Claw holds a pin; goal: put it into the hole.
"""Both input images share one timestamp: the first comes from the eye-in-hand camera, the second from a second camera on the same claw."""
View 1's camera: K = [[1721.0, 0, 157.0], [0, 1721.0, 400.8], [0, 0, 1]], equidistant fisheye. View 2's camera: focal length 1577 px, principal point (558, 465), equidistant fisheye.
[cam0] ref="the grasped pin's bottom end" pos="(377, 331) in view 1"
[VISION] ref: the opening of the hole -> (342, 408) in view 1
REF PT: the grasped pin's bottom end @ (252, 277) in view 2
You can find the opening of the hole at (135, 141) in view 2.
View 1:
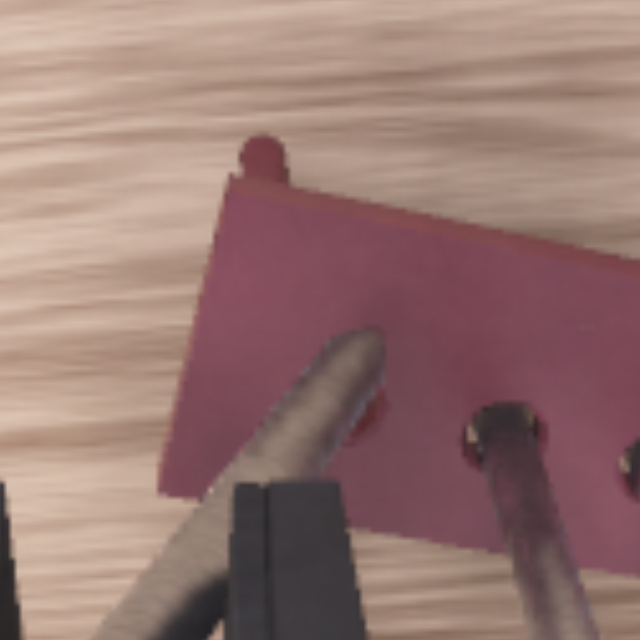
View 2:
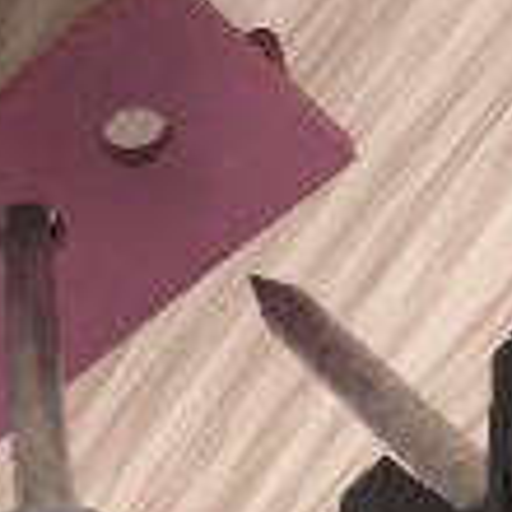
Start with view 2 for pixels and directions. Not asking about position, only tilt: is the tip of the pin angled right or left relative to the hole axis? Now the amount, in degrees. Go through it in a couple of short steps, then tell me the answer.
Tip at (252, 277)
30 mm back along its center line: (391, 409)
If it were straight, that would be at (298, 477)
The difference has a component of 103.2 px right
At about 10.57 px/mm, that's 103.2 / 10.57 = 9.8 mm
Its rear end leans asin(9.8 / 30) = 19° that way, so its tip points left
=> Left, 19 degrees

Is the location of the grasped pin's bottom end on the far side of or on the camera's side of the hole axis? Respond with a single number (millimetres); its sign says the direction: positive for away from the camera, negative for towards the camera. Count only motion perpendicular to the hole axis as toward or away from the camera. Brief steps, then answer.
View 2: tip at (252, 277), hole at (135, 141)
View 1: tip at (377, 331), hole at (342, 408)
Let g be the gap along the axis, d the offset away from view 2's camera, and s the offset to the right in view 2
s ≈ 9.8 mm
In view 2 it looks 16.4 mm out along the axis: 0.57 g + 0.82 d - 0.04 s = 16.4
In view 1 it looks -6.2 mm out along the axis: 0.51 g - 0.48 d - 0.72 s = -6.2
Solving: g = 12.7 mm, d = 11.7 mm
=> 11.7

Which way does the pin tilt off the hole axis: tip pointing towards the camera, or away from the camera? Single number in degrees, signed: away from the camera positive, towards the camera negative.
9
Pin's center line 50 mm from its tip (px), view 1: (187, 589)
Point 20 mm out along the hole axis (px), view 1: (360, 522)
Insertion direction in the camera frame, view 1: [0.01, -0.50, 0.87]
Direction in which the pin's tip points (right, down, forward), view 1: [0.35, -0.36, 0.87]
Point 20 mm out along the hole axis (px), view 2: (151, 254)
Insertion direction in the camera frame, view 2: [-0.28, -0.71, 0.64]
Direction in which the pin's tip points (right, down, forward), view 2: [-0.58, -0.50, 0.65]
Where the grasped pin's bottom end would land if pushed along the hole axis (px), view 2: (236, 207)
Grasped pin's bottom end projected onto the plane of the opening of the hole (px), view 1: (364, 268)
